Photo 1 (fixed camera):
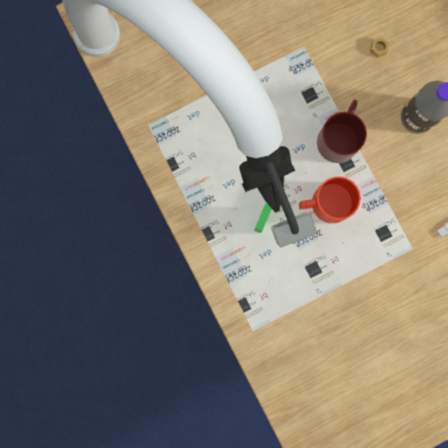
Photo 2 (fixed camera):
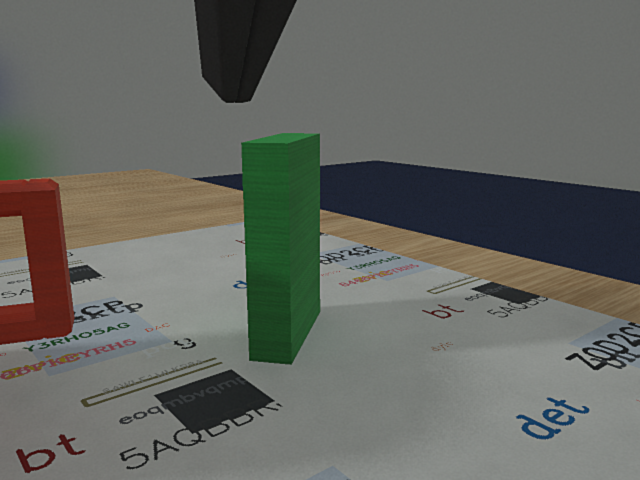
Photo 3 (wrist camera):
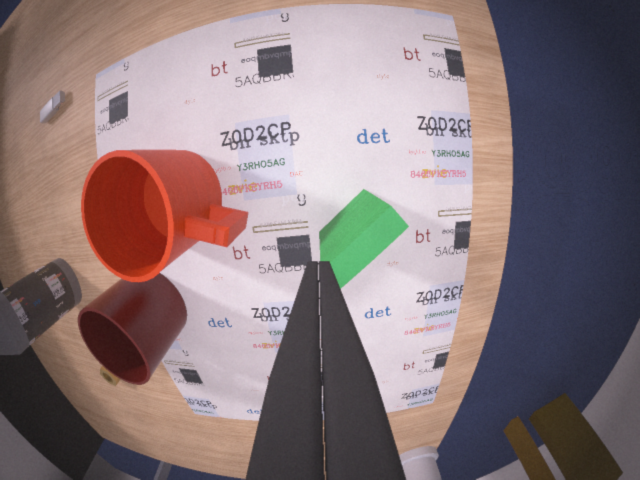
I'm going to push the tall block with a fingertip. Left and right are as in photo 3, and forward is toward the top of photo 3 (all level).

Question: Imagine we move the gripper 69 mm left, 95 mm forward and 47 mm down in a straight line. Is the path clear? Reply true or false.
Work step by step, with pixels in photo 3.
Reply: Path of the gripper's tip: [318, 270] to [206, 92]
Height above the table: 88 mm to 41 mm
Nothing is in the way.
Answer: true
